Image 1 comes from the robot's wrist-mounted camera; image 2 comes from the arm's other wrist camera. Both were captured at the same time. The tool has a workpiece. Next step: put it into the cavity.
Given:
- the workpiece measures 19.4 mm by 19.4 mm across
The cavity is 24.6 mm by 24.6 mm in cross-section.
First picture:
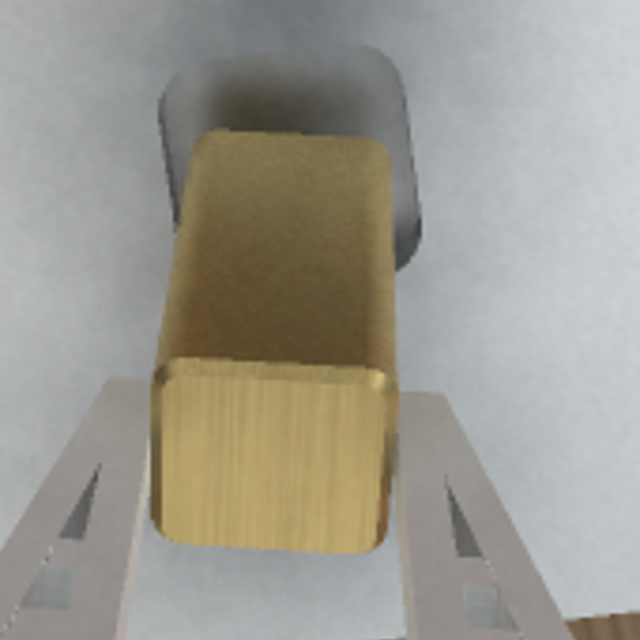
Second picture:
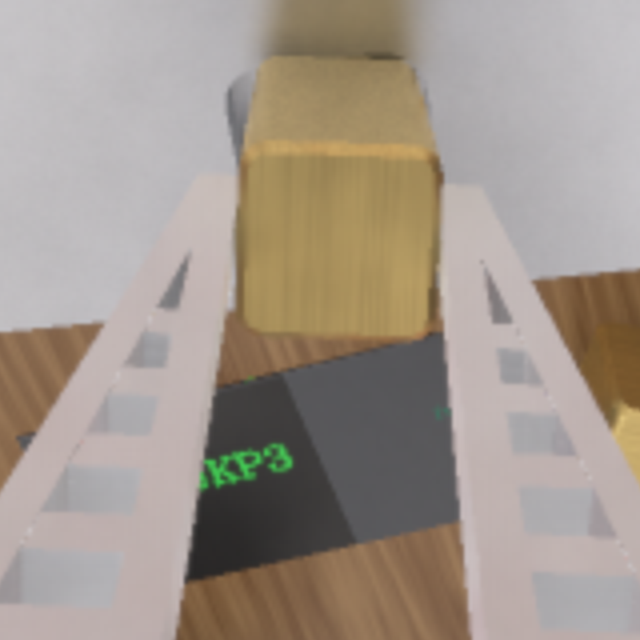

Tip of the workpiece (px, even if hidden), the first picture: (288, 213)
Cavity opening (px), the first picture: (290, 171)
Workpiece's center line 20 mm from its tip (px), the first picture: (279, 339)
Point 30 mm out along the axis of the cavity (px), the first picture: (288, 269)
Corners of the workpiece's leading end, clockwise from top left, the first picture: (201, 132), (382, 142), (371, 290), (199, 281)
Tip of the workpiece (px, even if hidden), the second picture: (334, 135)
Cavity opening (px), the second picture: (333, 146)
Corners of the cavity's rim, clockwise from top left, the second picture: (217, 71), (421, 48), (444, 218), (251, 238)
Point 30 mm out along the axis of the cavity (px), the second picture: (327, 310)
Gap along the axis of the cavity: 3 mm
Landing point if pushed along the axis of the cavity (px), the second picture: (335, 122)
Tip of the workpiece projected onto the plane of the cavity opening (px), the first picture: (288, 205)
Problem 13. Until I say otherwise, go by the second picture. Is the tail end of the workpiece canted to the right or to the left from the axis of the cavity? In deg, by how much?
1° right
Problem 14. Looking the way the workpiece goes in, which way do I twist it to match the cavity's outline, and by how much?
Counterclockwise, 10°
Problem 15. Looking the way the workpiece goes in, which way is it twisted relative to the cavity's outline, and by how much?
Clockwise, 10°
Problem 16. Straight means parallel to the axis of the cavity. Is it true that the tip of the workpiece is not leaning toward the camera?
Yes
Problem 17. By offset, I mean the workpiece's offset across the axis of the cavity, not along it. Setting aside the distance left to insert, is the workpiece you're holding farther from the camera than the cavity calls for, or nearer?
Nearer
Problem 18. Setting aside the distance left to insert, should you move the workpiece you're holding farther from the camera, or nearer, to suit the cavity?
Farther
